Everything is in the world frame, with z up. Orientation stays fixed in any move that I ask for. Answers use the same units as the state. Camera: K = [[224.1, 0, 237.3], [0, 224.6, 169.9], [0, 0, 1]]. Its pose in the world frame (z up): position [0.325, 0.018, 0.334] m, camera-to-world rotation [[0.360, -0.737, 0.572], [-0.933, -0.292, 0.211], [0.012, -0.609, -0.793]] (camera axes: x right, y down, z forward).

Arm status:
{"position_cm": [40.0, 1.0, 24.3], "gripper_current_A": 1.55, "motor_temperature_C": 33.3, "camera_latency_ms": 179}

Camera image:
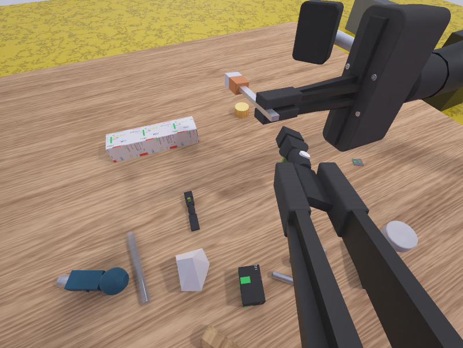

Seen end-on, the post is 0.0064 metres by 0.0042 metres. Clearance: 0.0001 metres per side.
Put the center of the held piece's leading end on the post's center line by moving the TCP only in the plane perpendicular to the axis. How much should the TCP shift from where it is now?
[0.2, -0.2, 0.1]
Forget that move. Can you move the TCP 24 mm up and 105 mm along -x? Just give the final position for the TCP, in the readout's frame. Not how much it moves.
[29.5, 1.0, 26.7]
